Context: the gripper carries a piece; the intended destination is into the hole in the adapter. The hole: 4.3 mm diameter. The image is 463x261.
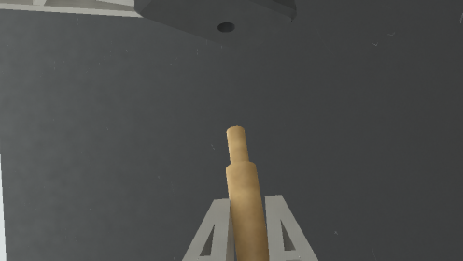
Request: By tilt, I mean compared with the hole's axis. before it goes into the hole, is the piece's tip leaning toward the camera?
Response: no

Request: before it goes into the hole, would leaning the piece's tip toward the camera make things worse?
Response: no

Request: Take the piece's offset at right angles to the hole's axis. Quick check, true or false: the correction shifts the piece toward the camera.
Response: False

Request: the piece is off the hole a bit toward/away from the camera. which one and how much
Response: toward, 1.8 mm

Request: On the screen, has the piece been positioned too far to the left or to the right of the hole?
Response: It has been positioned too far to the right.

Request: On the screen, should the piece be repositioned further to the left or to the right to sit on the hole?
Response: It should be repositioned further to the left.

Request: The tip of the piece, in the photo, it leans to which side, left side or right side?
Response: left
